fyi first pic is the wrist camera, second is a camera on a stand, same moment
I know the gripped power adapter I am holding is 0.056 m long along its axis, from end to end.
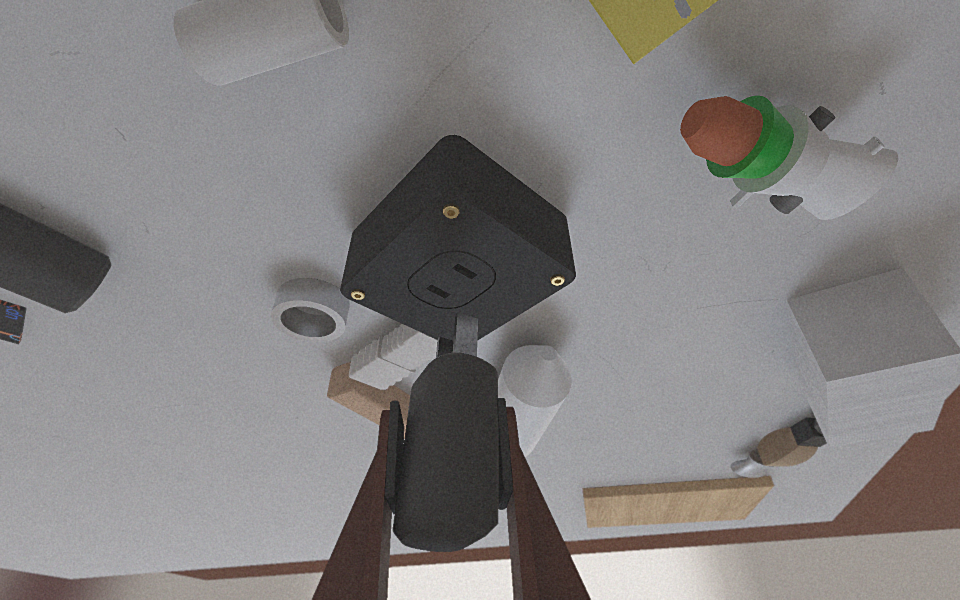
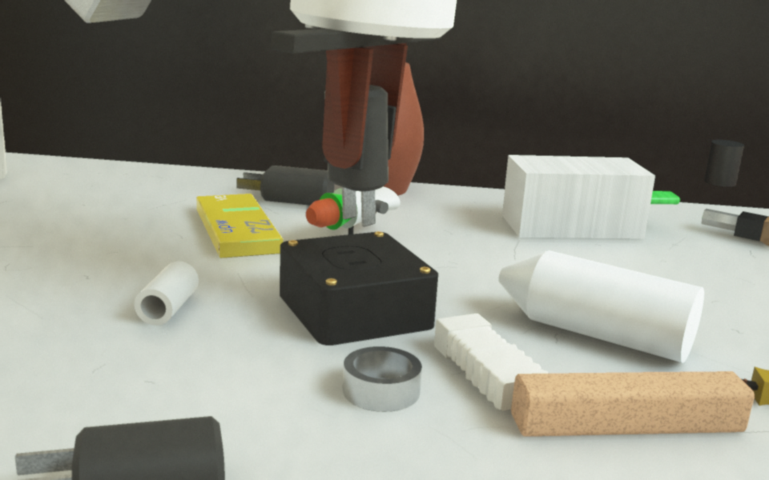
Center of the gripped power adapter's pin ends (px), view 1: (457, 328)
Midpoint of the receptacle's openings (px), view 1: (451, 281)
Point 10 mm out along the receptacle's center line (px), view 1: (450, 308)
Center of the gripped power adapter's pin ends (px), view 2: (359, 221)
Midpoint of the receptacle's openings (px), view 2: (351, 257)
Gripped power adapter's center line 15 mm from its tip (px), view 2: (358, 187)
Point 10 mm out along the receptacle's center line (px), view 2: (352, 235)
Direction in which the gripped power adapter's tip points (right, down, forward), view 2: [0.02, 0.94, 0.35]
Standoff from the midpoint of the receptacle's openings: 15.8 mm
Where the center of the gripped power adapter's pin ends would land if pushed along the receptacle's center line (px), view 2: (357, 256)
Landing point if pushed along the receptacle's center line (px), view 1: (458, 285)
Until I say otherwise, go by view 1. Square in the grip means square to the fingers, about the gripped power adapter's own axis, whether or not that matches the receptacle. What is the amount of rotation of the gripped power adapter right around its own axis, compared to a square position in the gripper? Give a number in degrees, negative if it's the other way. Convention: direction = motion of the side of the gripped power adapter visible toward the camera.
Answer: 24
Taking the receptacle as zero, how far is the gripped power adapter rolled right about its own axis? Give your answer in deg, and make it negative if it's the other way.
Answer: -15
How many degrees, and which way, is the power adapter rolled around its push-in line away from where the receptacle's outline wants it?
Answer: 15° counterclockwise.
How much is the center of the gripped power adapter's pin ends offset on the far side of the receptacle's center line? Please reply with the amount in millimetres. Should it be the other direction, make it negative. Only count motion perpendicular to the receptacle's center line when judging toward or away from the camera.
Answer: 1.7
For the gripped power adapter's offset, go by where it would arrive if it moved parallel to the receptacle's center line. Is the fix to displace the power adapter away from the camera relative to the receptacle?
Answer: No
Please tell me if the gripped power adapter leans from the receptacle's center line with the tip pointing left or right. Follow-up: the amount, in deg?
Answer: 2 deg right
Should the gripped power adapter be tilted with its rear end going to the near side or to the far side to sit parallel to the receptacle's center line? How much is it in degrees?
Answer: 3 deg to the far side
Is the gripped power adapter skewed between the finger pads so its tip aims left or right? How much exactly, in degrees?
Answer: 4 deg right
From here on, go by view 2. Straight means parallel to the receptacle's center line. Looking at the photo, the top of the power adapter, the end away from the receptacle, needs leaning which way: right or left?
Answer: right
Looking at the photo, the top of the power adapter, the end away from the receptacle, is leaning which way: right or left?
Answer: left
